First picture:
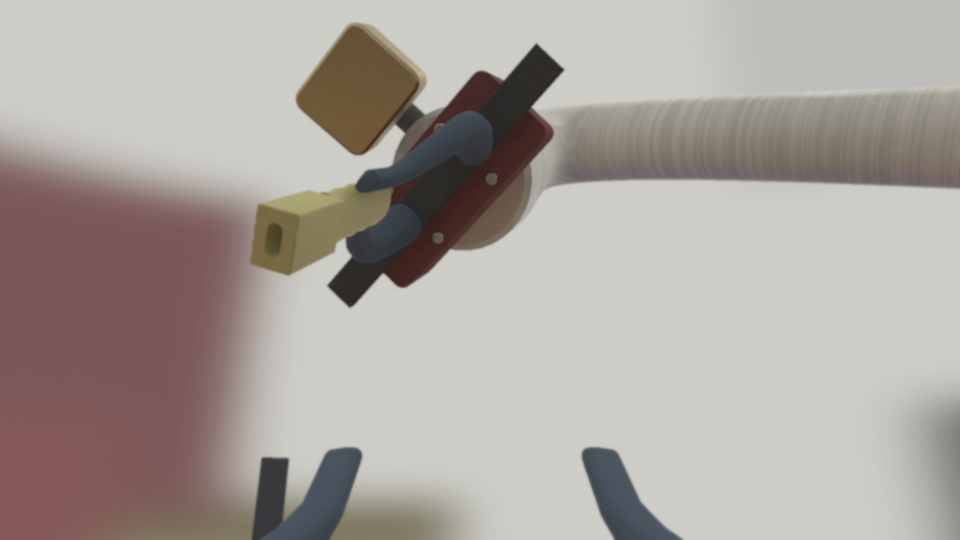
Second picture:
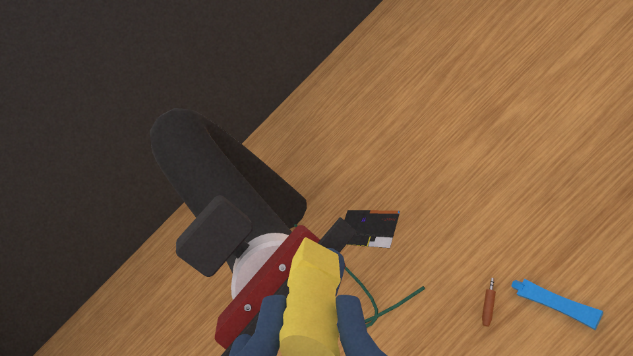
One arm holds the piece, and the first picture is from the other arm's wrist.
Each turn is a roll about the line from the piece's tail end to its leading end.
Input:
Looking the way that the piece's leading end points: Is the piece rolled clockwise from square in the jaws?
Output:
Yes

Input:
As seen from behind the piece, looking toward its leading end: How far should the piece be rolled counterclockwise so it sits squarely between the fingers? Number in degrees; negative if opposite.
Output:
+28.6

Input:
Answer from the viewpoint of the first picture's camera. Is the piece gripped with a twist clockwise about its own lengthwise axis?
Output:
No

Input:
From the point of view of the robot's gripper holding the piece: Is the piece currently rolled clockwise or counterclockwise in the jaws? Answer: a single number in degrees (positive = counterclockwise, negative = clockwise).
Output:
-28.6
